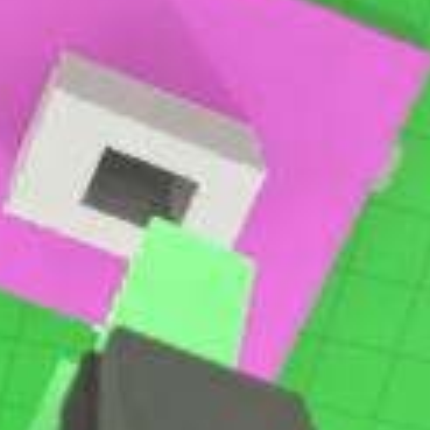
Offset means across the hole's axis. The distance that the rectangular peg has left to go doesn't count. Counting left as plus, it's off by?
-7.9 mm

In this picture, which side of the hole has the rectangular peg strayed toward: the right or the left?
It has strayed toward the right.

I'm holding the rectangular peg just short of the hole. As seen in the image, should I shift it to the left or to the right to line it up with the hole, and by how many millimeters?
To the left, 7.9 mm

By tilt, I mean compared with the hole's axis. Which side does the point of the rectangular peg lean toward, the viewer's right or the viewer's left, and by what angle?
The viewer's right, 9°

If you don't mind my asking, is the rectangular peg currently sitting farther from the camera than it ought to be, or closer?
closer
